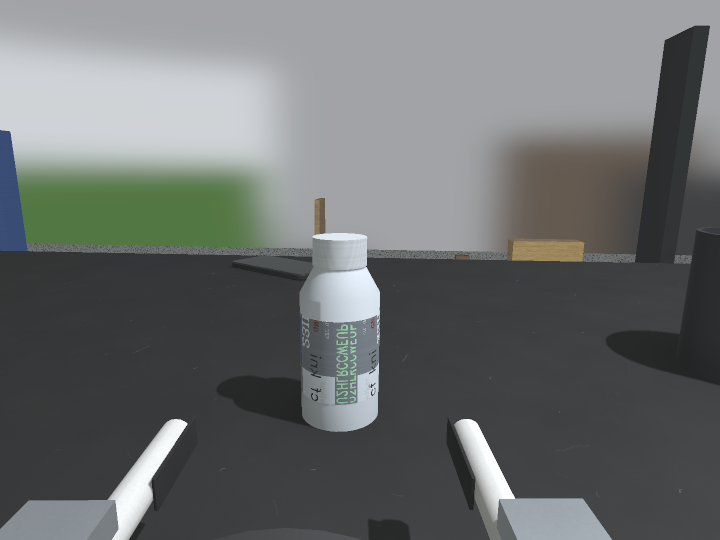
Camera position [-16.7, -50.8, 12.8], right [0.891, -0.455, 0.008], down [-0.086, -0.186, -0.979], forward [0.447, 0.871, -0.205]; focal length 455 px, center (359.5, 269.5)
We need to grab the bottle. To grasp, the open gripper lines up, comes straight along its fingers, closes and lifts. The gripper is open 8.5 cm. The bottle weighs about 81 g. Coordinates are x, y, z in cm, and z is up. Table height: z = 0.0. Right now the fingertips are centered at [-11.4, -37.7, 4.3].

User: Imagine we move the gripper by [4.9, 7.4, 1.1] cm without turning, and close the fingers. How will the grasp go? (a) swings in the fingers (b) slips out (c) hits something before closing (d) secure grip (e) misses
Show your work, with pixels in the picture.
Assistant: Open fingertips: [272, 317] and [434, 318]
Their height above the table: 5.4 cm
Way in: clear.
The fingers overlap it by 1.9 cm from their tips.
Width at the pads: 4.1 cm
Once gripped, the pads press on it about 10° from head-on.
Weight: about 81 g
Center of mass: [339, 337]
The pads can hold that.
Answer: d

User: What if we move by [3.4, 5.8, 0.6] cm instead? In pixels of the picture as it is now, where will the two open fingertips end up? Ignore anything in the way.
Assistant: [252, 342] and [428, 342]

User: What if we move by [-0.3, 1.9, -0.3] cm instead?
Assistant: [182, 413] and [408, 413]

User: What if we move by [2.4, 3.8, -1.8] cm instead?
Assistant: [244, 411] and [435, 411]
